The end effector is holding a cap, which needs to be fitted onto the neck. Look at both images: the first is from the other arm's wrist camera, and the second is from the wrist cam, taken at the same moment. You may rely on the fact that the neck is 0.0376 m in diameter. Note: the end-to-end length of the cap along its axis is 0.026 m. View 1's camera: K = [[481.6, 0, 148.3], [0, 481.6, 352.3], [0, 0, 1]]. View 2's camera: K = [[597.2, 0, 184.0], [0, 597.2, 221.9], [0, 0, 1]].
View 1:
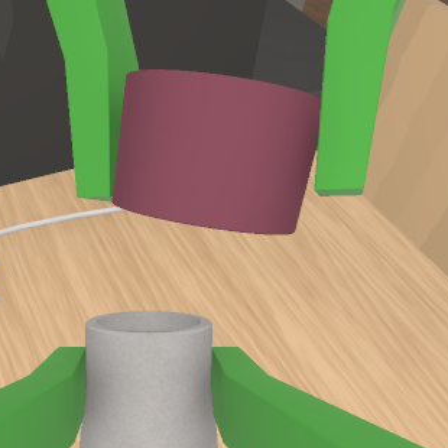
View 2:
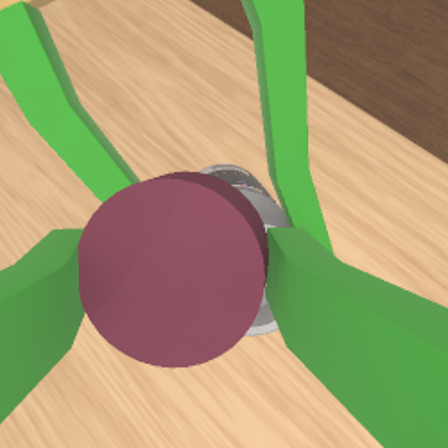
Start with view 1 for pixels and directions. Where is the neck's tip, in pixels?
[148, 320]
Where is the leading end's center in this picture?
[202, 215]
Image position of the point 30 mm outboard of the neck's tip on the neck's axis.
[148, 215]
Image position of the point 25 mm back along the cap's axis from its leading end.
[224, 96]
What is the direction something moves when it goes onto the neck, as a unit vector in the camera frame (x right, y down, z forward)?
[0.00, 0.97, 0.24]
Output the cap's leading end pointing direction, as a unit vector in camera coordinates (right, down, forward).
[-0.14, 0.91, 0.38]
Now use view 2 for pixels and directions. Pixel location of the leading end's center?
[187, 252]
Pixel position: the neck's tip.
[252, 281]
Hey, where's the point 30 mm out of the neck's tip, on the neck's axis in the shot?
[265, 317]
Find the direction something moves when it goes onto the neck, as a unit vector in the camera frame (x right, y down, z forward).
[-0.01, -0.23, 0.97]
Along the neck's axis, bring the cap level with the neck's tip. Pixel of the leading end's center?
[185, 226]
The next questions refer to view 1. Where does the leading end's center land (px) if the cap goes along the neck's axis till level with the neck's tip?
[199, 337]
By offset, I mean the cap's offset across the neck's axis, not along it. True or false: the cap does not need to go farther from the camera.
False
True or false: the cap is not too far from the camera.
True
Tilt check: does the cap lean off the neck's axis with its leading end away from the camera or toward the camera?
away
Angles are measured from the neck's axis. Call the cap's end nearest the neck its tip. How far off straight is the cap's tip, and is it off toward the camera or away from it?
8°, away from the camera
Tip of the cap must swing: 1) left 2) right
2
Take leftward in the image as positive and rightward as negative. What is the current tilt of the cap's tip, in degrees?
9°
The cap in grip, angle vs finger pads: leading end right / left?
left
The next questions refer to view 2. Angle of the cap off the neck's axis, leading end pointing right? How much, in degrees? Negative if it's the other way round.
+9
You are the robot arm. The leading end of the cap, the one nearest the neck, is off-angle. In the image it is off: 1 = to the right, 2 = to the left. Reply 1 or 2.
1
